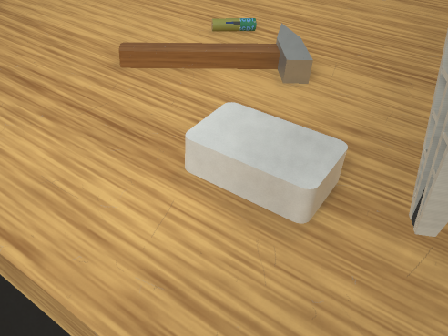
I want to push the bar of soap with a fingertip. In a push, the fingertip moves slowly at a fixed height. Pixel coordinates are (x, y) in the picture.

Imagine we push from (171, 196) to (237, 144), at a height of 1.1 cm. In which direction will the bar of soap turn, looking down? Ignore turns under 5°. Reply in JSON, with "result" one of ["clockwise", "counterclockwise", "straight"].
{"result": "clockwise"}
